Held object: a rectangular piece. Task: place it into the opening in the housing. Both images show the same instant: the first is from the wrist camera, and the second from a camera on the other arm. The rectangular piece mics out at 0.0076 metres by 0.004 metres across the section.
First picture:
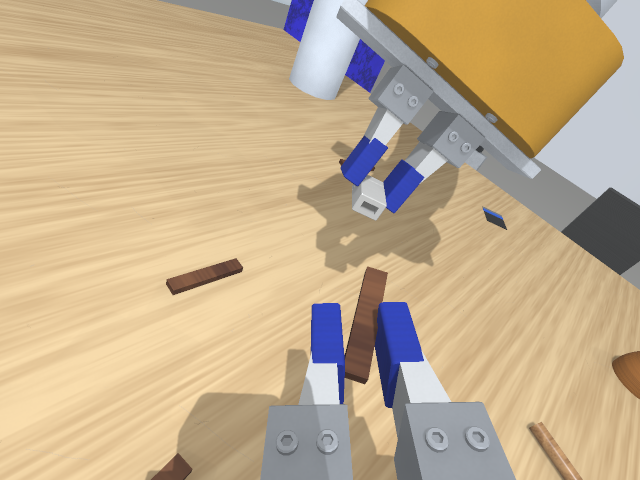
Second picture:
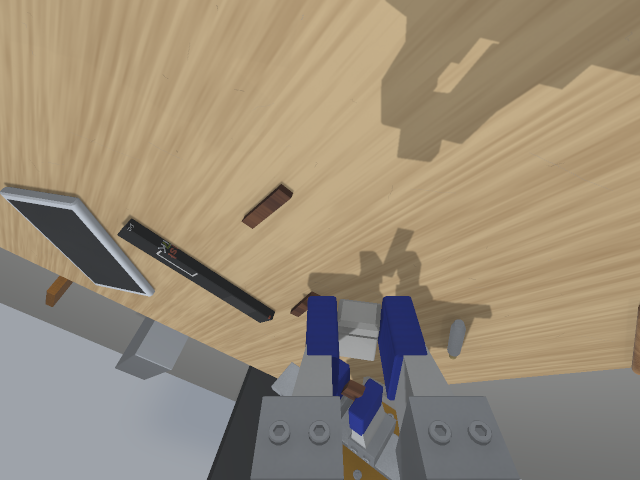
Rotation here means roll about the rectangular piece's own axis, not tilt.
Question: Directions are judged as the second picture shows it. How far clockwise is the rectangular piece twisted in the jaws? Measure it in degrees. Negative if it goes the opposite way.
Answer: -9.3

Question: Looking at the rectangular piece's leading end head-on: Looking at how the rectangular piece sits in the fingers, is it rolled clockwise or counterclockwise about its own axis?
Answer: counterclockwise

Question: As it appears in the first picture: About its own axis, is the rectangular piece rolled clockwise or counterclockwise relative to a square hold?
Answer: clockwise
